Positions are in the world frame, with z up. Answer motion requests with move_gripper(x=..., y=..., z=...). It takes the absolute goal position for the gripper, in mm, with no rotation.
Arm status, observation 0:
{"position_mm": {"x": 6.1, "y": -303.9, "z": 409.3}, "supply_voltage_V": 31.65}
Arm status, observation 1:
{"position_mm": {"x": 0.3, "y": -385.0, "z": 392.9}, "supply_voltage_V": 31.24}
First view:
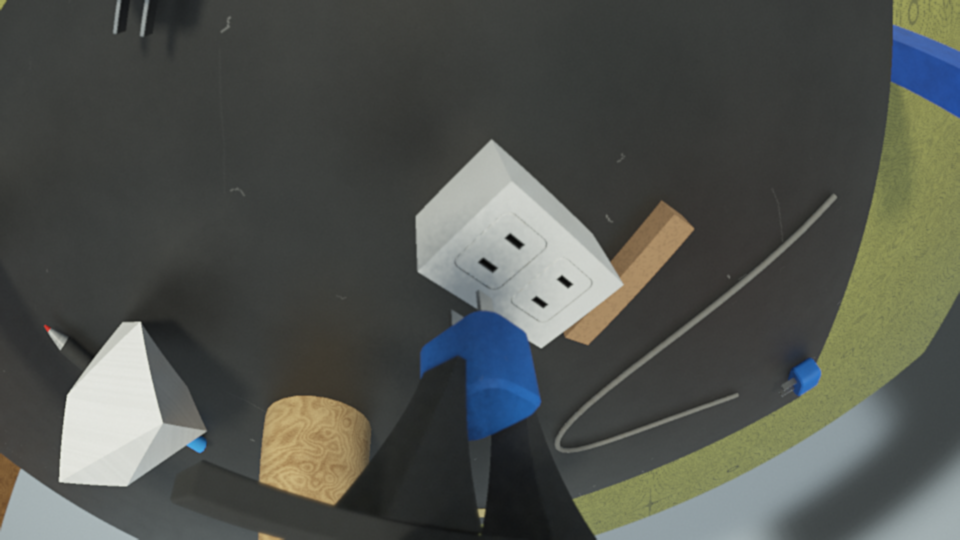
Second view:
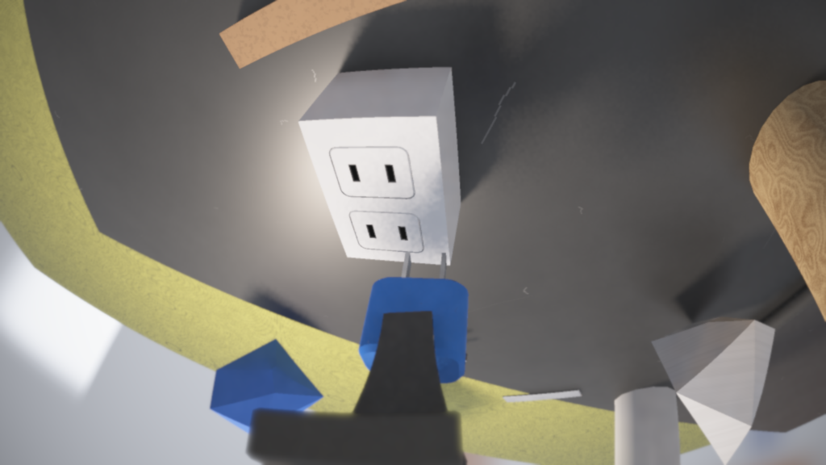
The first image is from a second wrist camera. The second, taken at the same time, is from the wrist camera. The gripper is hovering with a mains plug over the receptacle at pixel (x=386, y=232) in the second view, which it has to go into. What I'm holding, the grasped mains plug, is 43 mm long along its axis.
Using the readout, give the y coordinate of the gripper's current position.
-385.0 mm

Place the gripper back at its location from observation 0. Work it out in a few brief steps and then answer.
Now at {"x": 0.3, "y": -385.0, "z": 392.9}
Move by {"x": 5.8, "y": 81.1, "z": 16.4}
x: 0.3 + 5.8 = 6.1
y: -385.0 + 81.1 = -303.9
z: 392.9 + 16.4 = 409.3
=> move_gripper(x=6.1, y=-303.9, z=409.3)

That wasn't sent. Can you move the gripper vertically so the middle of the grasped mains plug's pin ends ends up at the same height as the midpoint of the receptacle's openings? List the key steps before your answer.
Now at {"x": 0.3, "y": -385.0, "z": 392.9}
Move by {"x": 0.0, "y": 0.0, "z": -10.5}
x: 0.3 + 0.0 = 0.3
y: -385.0 + 0.0 = -385.0
z: 392.9 - 10.5 = 382.4
=> move_gripper(x=0.3, y=-385.0, z=382.4)

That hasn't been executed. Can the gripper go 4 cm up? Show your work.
Now at {"x": 0.3, "y": -385.0, "z": 392.9}
Move by {"x": 0.0, "y": 0.0, "z": 40.0}
x: 0.3 + 0.0 = 0.3
y: -385.0 + 0.0 = -385.0
z: 392.9 + 40.0 = 432.9
=> move_gripper(x=0.3, y=-385.0, z=432.9)
